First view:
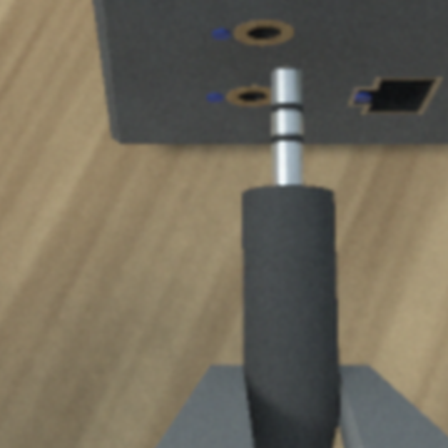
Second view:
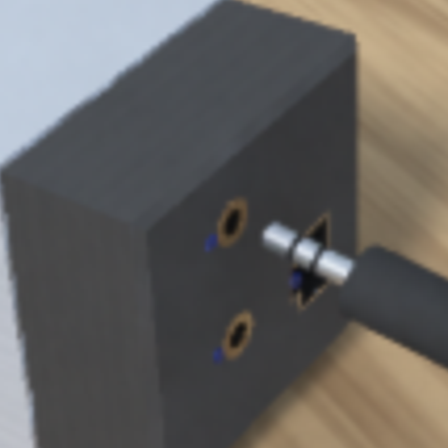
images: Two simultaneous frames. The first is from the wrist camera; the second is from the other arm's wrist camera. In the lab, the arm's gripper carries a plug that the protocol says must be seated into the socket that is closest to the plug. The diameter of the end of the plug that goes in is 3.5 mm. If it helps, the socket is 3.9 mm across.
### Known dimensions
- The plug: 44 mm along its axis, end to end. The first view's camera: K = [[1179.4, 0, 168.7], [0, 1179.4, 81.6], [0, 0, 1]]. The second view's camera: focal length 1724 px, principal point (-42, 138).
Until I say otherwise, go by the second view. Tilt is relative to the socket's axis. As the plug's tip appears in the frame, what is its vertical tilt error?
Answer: Tip tilted up

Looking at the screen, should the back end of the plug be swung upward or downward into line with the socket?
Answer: upward

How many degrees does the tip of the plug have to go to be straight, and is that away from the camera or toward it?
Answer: 3.7°, away from the camera

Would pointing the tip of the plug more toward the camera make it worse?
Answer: Yes

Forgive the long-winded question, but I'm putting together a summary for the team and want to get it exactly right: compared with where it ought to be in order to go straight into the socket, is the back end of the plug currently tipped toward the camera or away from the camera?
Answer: Away

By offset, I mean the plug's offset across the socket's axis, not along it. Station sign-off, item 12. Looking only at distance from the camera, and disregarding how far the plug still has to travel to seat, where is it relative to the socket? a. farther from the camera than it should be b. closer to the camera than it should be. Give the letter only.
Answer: a

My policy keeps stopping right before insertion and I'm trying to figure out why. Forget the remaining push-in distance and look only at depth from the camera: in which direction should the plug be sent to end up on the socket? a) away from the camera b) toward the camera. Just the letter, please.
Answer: b

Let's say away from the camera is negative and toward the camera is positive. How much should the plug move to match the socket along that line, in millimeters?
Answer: +3 mm
